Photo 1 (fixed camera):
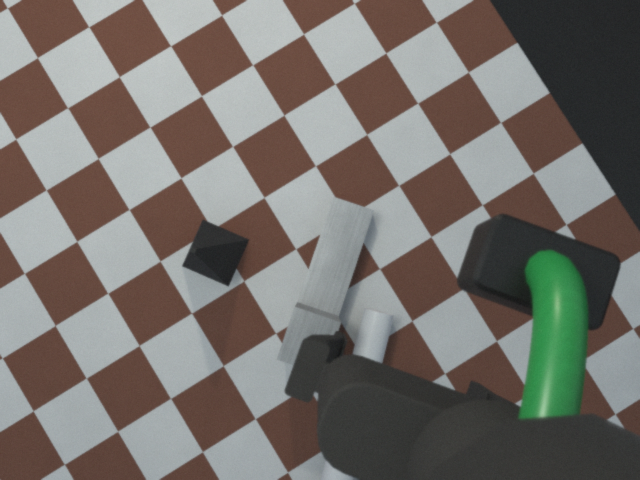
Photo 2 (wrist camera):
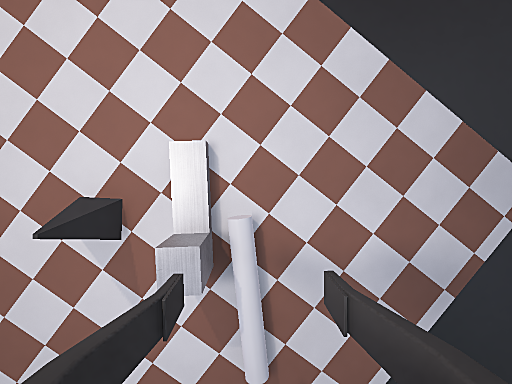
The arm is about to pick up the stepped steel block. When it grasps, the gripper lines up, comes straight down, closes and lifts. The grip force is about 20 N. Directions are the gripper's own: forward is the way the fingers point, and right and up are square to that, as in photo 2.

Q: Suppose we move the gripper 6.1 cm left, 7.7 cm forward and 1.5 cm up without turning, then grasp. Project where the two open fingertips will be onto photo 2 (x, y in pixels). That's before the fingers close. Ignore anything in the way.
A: (136, 234) and (229, 233)

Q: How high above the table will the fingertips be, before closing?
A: 4.0 cm

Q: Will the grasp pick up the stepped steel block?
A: Yes
